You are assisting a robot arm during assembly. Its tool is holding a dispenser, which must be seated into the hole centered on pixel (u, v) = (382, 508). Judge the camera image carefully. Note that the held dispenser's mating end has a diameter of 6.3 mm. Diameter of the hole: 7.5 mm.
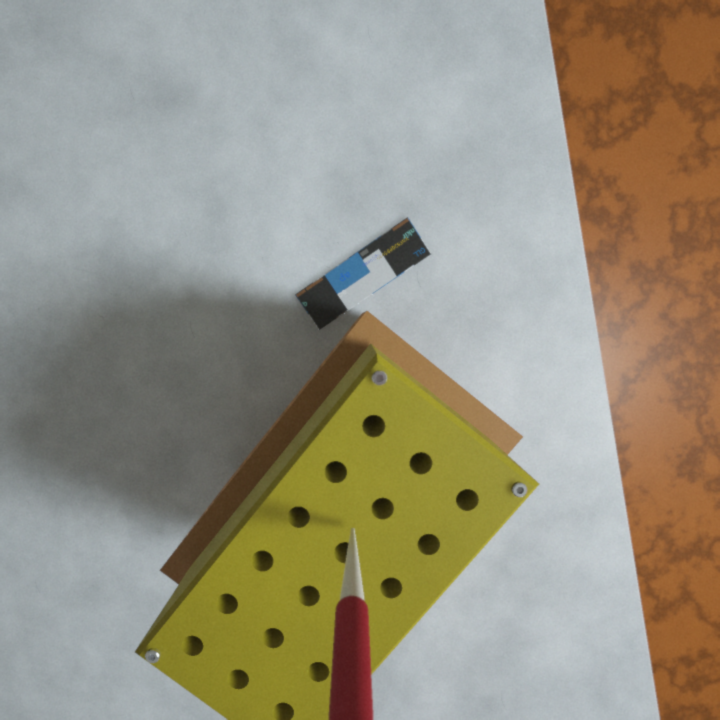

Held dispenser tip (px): [352, 529]
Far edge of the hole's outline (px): [383, 519]
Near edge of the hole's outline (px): [381, 497]
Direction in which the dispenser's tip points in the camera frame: [0.01, -0.10, 0.99]
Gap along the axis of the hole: 3.0 mm
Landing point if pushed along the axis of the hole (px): [352, 525]
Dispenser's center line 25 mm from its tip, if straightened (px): [352, 576]

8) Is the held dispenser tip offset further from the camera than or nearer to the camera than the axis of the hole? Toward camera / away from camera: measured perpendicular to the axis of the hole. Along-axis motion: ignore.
Further

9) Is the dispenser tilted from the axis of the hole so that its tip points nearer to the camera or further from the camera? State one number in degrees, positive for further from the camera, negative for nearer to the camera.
0

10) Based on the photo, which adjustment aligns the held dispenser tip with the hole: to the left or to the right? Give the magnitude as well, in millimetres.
10.2 mm right

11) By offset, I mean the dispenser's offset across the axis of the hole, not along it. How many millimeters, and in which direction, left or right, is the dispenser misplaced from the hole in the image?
10.2 mm, left
